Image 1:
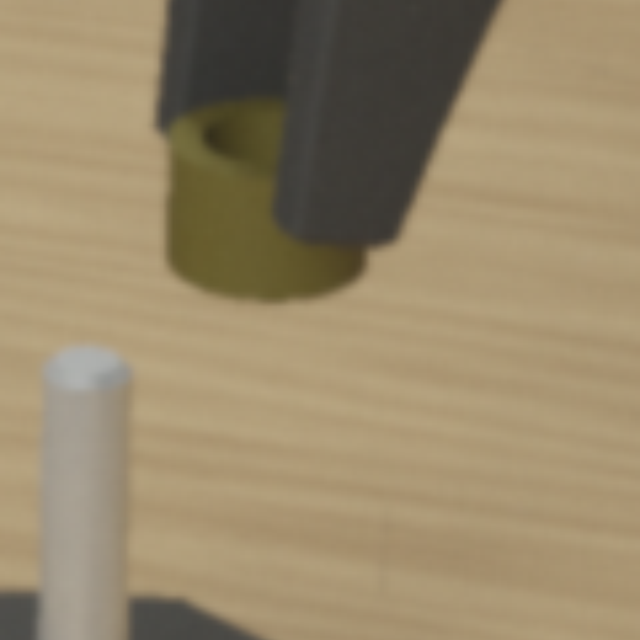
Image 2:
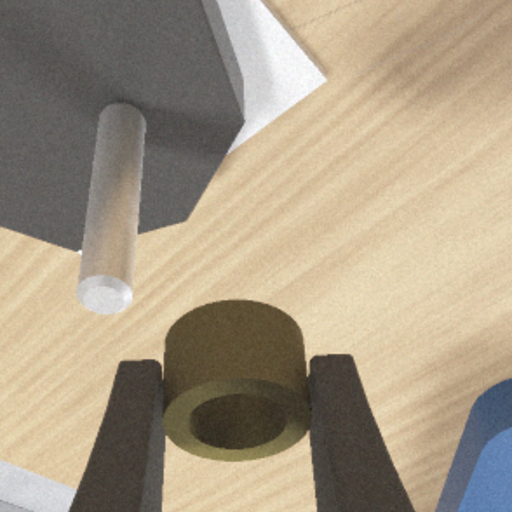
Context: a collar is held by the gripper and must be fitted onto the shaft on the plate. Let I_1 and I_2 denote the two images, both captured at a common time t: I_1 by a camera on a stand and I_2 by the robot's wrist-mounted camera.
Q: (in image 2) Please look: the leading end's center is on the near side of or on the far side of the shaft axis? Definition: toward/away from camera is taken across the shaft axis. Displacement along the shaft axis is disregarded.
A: Near side
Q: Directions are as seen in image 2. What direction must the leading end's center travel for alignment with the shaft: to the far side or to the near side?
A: Far side
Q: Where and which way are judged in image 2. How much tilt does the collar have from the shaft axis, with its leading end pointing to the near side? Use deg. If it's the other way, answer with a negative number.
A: 1
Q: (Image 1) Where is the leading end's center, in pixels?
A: (266, 262)
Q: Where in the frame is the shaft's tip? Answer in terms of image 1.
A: (87, 360)
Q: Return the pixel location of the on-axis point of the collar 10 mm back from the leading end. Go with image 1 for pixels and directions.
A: (268, 183)
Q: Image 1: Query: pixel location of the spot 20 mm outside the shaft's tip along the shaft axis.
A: (90, 208)
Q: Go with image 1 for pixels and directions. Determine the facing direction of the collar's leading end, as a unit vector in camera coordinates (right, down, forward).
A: [0.04, 0.92, 0.40]
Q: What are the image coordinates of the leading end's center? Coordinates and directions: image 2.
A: (233, 345)
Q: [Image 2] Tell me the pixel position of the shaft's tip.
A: (103, 300)
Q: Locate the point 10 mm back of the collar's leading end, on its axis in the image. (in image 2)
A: (236, 393)
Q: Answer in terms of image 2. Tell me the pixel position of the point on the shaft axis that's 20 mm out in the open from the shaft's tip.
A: (95, 382)
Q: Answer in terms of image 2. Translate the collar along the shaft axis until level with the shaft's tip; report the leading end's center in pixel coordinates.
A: (231, 257)
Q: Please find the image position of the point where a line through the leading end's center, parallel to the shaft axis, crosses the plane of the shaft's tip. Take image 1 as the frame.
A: (261, 426)
